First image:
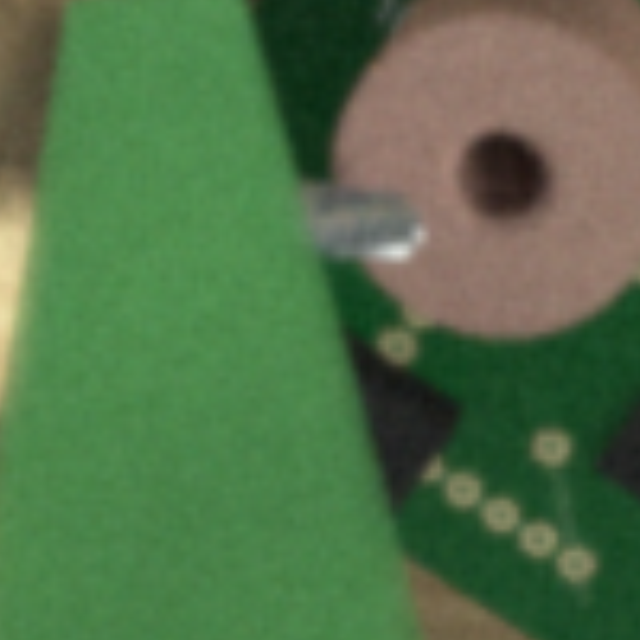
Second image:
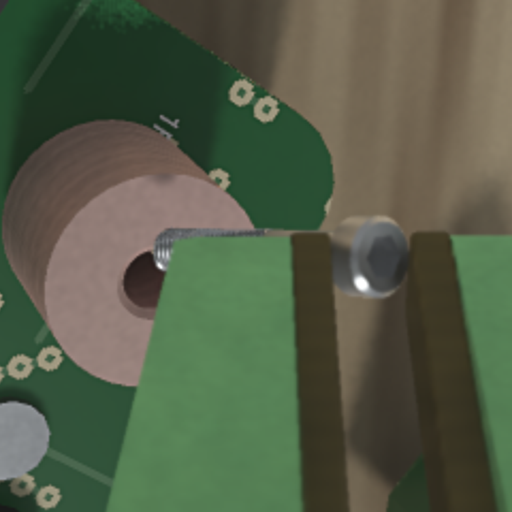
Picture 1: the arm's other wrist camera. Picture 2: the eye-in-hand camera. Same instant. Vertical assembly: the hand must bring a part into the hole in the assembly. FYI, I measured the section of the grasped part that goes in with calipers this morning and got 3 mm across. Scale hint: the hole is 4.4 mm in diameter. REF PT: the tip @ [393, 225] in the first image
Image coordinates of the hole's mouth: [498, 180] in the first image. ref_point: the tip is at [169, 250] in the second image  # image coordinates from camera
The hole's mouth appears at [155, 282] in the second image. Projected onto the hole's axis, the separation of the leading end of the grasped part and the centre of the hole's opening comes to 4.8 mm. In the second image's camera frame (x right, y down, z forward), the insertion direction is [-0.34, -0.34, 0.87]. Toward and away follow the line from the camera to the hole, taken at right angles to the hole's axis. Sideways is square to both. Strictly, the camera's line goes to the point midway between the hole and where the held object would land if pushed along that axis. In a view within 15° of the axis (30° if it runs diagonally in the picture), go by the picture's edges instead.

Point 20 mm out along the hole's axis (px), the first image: [431, 334]
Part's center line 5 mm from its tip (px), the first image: [343, 221]
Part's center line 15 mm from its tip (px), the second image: [324, 255]
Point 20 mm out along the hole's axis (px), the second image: [257, 404]
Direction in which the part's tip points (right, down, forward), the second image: [-0.64, -0.02, 0.77]
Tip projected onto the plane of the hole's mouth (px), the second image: [147, 226]
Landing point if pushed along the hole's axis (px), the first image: [411, 192]
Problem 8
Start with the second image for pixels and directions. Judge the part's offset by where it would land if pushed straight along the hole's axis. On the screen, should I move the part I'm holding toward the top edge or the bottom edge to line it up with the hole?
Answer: bottom
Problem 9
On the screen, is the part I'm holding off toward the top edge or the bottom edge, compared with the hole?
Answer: top
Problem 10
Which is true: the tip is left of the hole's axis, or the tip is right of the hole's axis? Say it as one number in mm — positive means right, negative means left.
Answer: -0.5
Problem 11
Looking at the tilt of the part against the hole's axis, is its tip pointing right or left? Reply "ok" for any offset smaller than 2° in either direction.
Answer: Left
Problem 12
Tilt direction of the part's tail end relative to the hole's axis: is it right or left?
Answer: Right
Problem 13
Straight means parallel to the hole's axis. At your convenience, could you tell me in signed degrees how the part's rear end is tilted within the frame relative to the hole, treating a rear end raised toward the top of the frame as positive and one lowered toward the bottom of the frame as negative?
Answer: +15°
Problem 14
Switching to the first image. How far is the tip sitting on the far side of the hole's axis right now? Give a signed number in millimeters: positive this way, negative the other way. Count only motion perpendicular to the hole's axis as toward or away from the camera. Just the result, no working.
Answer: 2.5
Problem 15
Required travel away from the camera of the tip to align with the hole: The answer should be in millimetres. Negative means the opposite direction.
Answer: -2.5
